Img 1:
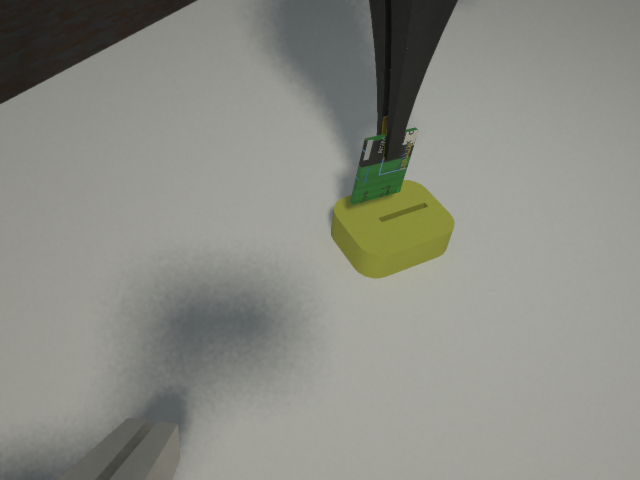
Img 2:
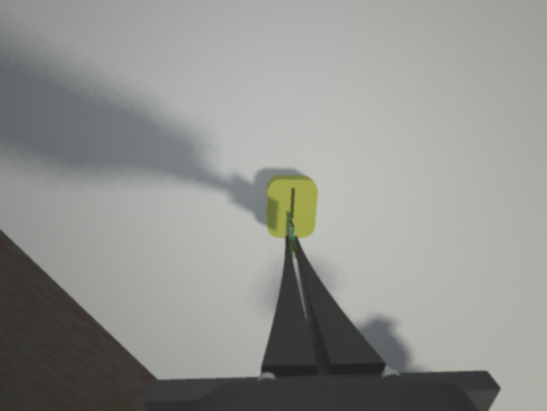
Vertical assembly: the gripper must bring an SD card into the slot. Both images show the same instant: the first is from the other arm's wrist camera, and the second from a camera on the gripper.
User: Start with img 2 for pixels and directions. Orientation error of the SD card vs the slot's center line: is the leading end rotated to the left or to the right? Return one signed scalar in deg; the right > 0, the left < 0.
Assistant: -1
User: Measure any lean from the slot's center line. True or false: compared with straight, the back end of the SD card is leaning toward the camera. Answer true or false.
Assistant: true
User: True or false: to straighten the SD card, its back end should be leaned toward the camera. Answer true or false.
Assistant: false
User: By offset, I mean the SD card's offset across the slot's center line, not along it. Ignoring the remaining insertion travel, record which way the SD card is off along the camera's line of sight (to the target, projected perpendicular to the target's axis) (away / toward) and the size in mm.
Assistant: Away, 12 mm
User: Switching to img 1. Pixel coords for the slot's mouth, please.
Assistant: [403, 212]
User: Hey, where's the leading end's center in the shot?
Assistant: [375, 197]
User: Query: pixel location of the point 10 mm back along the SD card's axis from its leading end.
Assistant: [380, 178]
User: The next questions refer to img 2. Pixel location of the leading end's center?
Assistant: [287, 226]
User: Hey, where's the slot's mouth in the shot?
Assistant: [292, 203]
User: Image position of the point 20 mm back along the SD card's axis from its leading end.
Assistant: [290, 237]
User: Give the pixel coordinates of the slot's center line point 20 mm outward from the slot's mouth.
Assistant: [295, 213]
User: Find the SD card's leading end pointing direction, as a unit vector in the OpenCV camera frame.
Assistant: [-0.04, -0.28, 0.96]
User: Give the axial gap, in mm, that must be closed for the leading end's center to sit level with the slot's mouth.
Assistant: 10 mm
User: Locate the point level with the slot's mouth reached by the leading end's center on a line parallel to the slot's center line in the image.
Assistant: [286, 220]
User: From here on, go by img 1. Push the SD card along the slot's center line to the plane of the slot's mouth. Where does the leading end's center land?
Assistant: [371, 215]
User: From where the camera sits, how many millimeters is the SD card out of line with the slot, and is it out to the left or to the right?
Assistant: 13 mm, to the left
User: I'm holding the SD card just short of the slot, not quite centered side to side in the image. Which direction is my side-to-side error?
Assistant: Leftward.
